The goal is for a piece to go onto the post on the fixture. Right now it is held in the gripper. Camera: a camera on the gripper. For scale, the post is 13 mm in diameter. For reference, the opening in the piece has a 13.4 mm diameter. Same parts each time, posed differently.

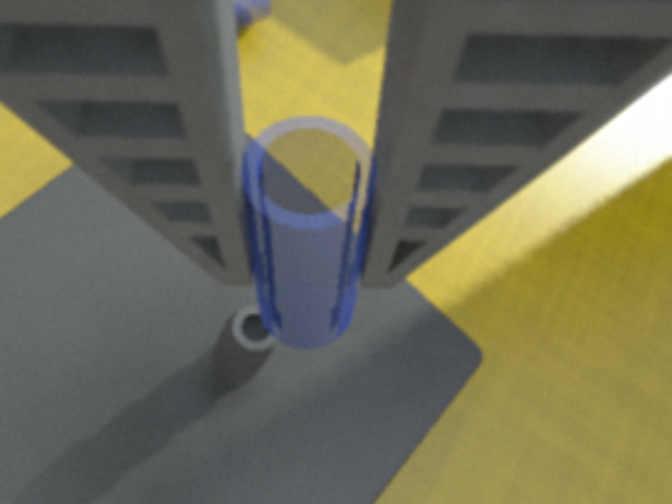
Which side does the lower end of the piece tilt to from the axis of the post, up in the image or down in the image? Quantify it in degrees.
down, 4°
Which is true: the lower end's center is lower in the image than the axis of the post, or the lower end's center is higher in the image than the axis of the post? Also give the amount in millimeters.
lower, 3.0 mm
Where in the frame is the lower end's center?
[306, 305]

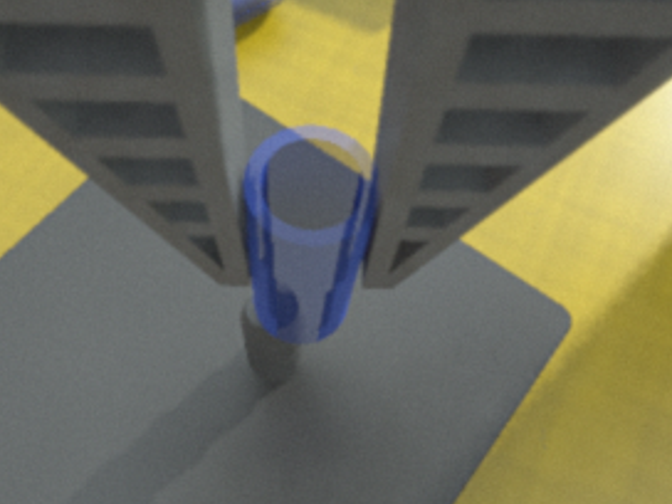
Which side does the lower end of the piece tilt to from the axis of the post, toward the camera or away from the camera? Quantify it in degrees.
away, 4°
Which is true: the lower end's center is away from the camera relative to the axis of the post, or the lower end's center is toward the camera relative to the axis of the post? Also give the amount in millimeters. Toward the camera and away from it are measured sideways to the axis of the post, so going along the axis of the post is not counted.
toward, 0.3 mm
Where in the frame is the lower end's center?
[301, 299]

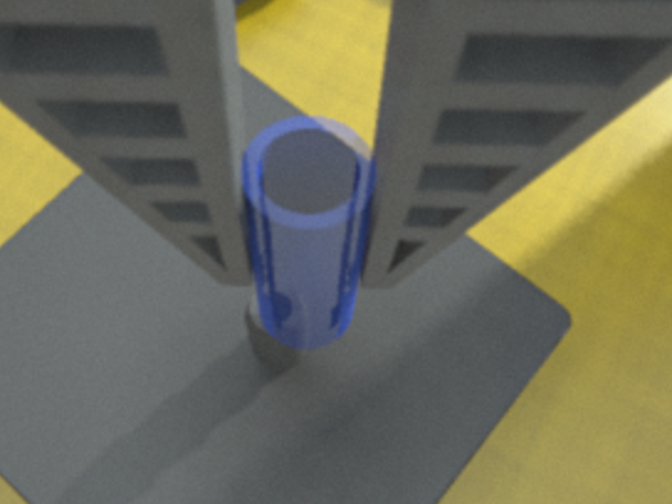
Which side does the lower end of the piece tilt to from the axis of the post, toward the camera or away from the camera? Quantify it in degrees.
toward, 6°
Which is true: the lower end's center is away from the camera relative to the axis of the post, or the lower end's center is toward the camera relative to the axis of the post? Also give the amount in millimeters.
toward, 1.9 mm
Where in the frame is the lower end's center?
[306, 305]

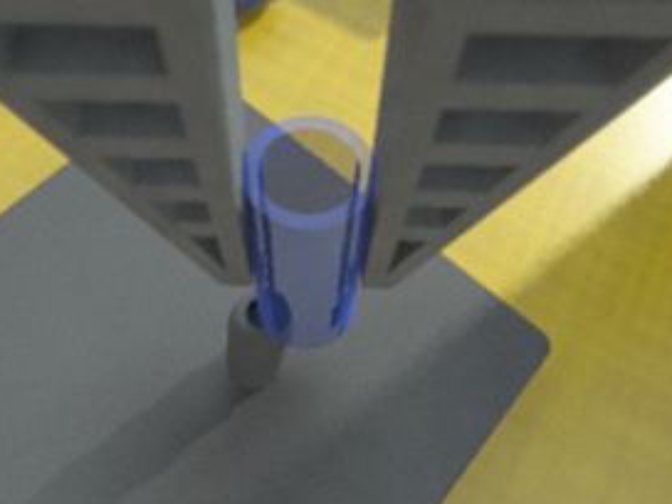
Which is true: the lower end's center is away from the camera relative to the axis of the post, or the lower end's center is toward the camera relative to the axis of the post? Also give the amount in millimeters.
away, 2.8 mm
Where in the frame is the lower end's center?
[306, 305]

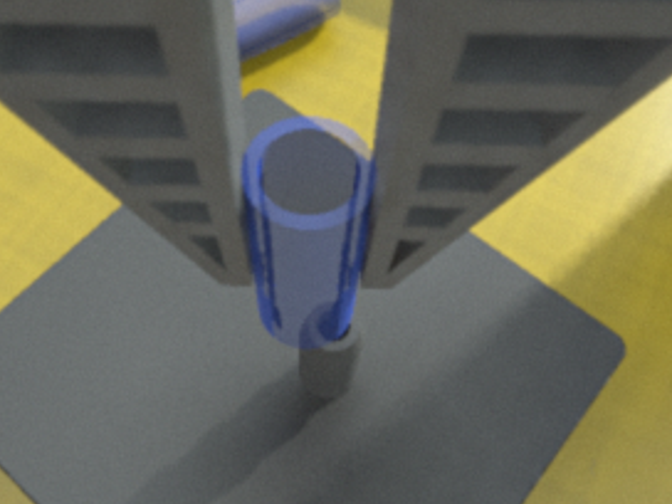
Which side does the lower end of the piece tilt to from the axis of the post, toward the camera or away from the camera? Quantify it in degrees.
0°
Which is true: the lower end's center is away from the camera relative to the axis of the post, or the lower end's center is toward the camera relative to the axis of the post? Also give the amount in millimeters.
away, 1.9 mm
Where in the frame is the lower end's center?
[305, 304]

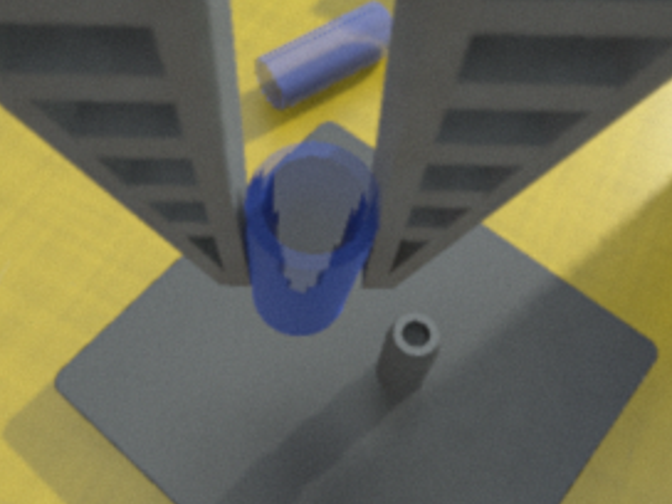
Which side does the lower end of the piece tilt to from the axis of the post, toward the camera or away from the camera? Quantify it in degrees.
away, 9°
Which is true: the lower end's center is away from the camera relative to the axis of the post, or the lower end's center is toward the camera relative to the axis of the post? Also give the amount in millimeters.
toward, 8.1 mm
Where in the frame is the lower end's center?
[299, 290]

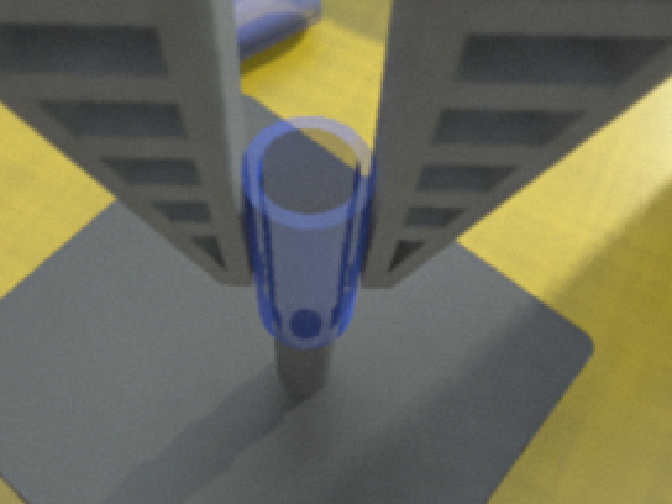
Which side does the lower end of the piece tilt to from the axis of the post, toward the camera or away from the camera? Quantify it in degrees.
0°
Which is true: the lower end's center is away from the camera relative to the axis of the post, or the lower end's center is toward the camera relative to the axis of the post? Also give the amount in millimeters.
0.0 mm
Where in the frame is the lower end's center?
[306, 305]
